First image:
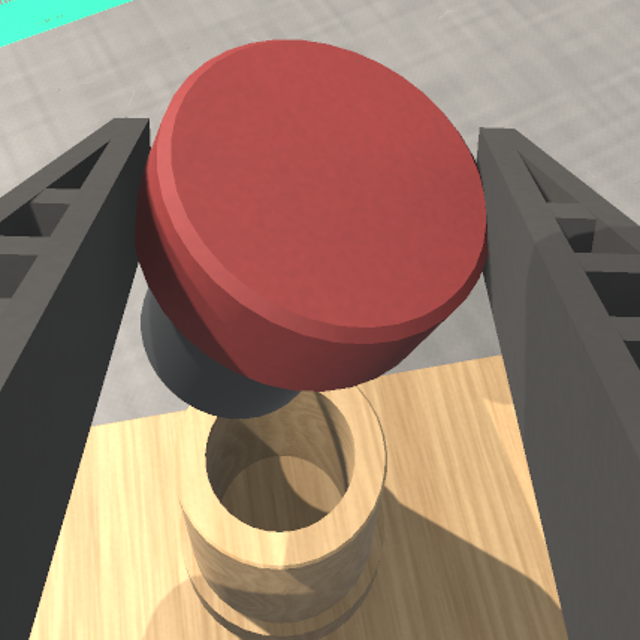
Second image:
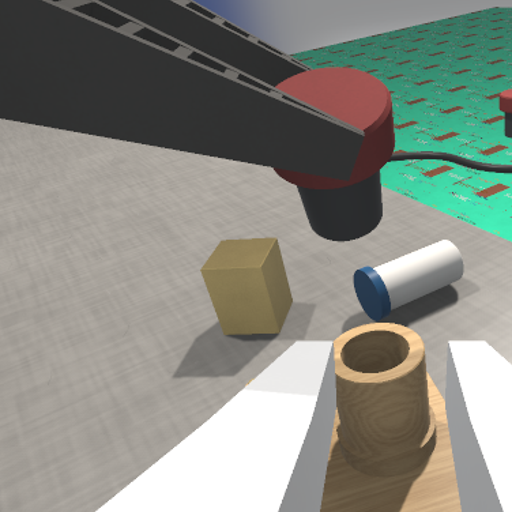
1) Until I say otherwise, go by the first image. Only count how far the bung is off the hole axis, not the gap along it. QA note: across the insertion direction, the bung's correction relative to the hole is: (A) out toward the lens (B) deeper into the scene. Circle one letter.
B
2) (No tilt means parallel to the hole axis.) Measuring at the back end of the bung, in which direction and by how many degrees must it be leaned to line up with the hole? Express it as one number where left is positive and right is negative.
+18°
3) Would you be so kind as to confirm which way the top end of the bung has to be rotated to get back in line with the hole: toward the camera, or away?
Away
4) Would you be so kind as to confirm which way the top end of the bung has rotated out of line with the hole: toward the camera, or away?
Toward
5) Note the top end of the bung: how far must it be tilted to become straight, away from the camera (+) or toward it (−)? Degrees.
4°
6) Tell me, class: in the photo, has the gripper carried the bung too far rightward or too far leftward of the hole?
It has carried it too far leftward.
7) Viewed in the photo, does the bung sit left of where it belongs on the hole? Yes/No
Yes
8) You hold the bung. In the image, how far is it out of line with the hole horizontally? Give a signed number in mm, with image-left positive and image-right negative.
+5.3 mm
